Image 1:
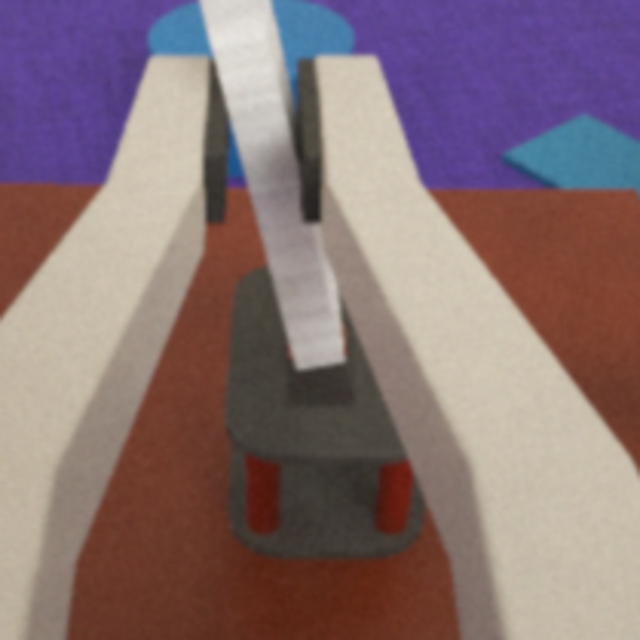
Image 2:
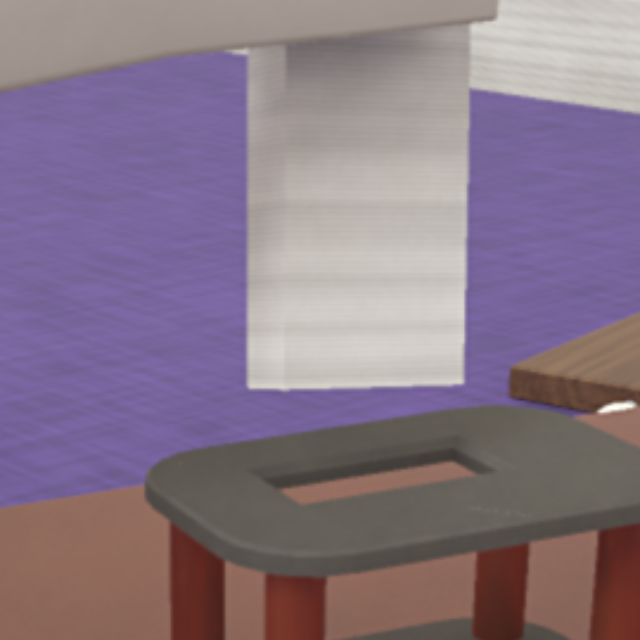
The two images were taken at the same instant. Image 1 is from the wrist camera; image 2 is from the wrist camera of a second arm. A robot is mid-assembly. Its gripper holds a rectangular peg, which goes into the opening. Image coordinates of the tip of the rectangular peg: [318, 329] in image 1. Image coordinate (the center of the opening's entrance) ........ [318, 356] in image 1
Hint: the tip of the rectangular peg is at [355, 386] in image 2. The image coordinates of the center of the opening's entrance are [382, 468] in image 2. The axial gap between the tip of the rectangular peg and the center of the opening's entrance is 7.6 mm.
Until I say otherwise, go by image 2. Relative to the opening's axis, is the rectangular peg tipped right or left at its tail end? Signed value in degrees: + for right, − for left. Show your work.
Tip at [355, 386]
20 mm back along its center line: [358, 138]
If it were straight, that would be at [362, 141]
The difference has a component of 4.8 px left
At about 12.35 px/mm, that's 4.8 / 12.35 = 0.4 mm
Its tail end leans asin(0.4 / 20) = 1° that way, so its tip points right
Answer: -1

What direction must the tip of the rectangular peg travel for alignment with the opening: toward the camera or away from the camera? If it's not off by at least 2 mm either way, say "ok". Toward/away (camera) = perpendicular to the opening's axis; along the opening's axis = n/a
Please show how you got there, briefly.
Image 2: tip at [355, 386], opening at [382, 468]
Image 1: tip at [318, 329], opening at [318, 356]
Let g be the gap along the axis, d the offset away from image 2's camera, and s the offset to the right in image 2
s ≈ -2.5 mm
In image 2 it looks 6.9 mm out along the axis: 0.95 g + 0.31 d = 6.9
In image 1 it looks -0.2 mm across the axis (right is positive): -0.89 d + 0.45 s = -0.2
Solving: g = 7.6 mm, d = -1.0 mm
Answer: ok

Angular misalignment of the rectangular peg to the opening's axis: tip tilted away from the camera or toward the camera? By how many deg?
toward, 14°

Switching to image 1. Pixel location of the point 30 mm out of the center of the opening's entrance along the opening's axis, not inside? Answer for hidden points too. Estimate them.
[325, 186]

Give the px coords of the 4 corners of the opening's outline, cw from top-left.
[288, 313], [346, 314], [351, 403], [287, 402]

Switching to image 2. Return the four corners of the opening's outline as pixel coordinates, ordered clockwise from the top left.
[258, 470], [453, 439], [506, 466], [305, 500]

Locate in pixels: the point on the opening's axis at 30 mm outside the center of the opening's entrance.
[394, 107]

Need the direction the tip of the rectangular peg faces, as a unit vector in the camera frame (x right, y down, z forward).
[0.02, 0.97, 0.23]

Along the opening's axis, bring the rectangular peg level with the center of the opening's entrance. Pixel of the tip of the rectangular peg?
[353, 472]

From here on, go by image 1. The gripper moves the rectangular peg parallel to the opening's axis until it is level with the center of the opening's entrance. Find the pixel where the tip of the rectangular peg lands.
[316, 368]

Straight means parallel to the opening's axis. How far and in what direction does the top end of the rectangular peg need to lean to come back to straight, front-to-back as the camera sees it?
6° toward the camera

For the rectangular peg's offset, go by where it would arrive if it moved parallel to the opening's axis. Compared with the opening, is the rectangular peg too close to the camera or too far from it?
Too close

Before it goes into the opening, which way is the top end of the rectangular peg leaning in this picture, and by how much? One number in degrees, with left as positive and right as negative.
13°

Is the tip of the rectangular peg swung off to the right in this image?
Yes.
